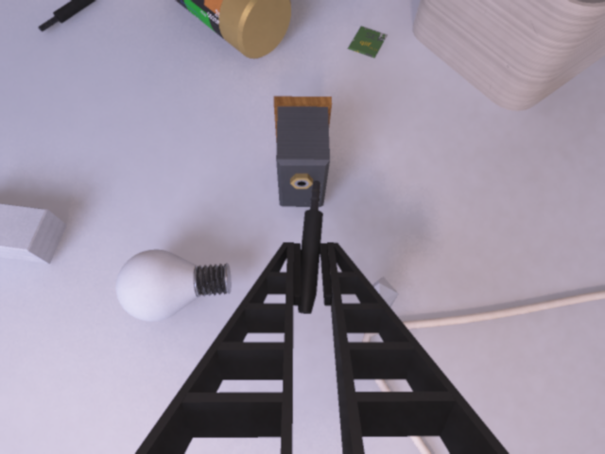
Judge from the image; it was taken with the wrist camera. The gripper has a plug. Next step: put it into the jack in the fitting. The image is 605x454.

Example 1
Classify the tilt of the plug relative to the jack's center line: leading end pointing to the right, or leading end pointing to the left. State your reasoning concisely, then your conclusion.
Leading end at (316, 182)
50 mm back along its center line: (305, 304)
If it were straight, that would be at (319, 303)
The difference has a component of 13.9 px to the left
At about 2.8 px/mm, that's 13.9 / 2.8 = 5.0 mm
Its rear end leans asin(5.0 / 50) = 6° that way, so its leading end points to the right
So: right
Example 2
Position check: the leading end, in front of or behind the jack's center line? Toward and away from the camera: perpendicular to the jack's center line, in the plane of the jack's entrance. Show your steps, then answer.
Leading end at (316, 182), jack at (301, 183)
Gap along the axis ≈ 7.6 mm
Pushed straight in, it lands at (316, 166)
Its miss has a component of 16.9 px toward the viewer
Scale that way ≈ 1.25 px/mm
Offset = 16.9 / 1.25 = 13.5 mm
So: in front
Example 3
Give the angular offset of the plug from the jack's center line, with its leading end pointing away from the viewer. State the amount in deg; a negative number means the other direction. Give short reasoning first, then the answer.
Leading end at (316, 182)
50 mm back along its center line: (305, 304)
If it were straight, that would be at (319, 303)
The difference has a component of 1.5 px away from the viewer
At about 0.69 px/mm, that's 1.5 / 0.69 = 2.2 mm
Its rear end leans asin(2.2 / 50) = 3° that way, so its leading end points toward the viewer
So: -3
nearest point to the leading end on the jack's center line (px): (301, 198)
